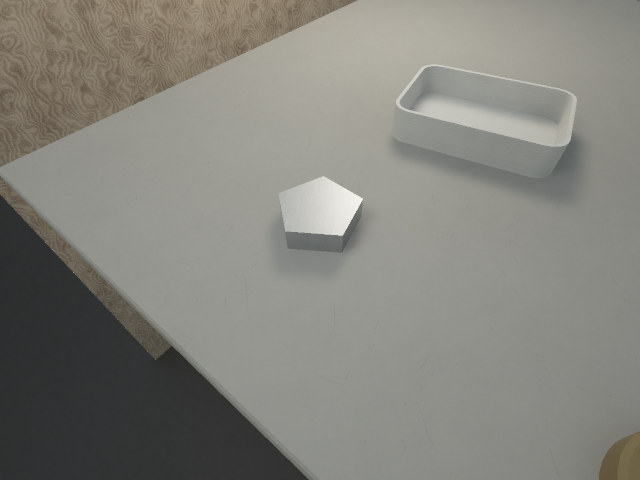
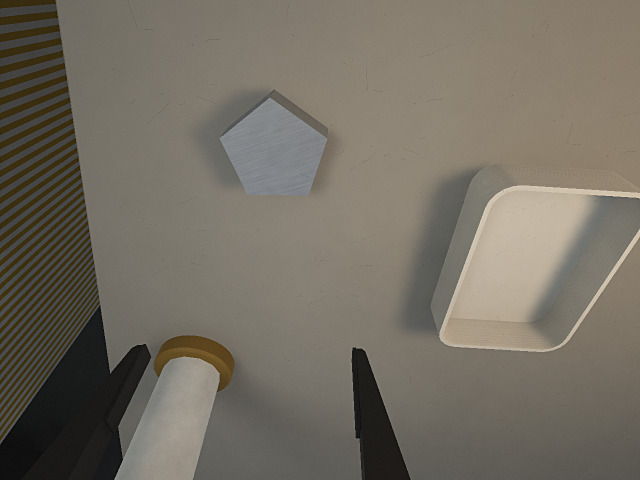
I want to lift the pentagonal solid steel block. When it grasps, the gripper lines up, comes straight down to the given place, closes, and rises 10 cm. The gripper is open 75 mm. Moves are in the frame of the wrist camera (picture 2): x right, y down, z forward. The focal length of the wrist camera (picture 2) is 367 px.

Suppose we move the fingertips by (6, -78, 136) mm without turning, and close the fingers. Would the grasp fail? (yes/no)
yes

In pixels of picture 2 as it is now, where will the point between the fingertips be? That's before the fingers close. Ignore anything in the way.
(292, 190)
